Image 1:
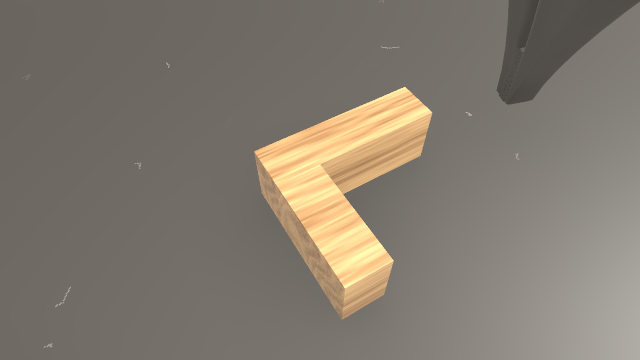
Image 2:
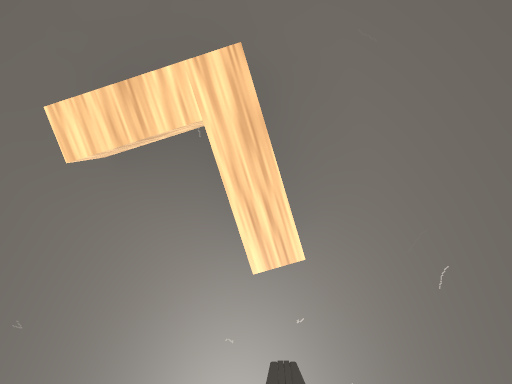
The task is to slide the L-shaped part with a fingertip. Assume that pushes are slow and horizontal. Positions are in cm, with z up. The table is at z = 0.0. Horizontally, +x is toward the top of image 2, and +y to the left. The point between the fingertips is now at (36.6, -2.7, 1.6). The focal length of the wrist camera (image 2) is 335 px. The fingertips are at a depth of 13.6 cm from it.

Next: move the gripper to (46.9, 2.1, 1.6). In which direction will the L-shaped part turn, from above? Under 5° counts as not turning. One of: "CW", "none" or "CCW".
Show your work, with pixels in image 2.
The push goes from (282, 374) to (151, 112).
In image 2, it goes mostly up.
The center of mass is at (206, 144).
The push's line passes left of the center of mass.
Pushing up, left of the center of mass, turns it clockwise.
Answer: CW

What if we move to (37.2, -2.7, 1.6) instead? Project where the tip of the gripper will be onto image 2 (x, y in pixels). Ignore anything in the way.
(283, 359)
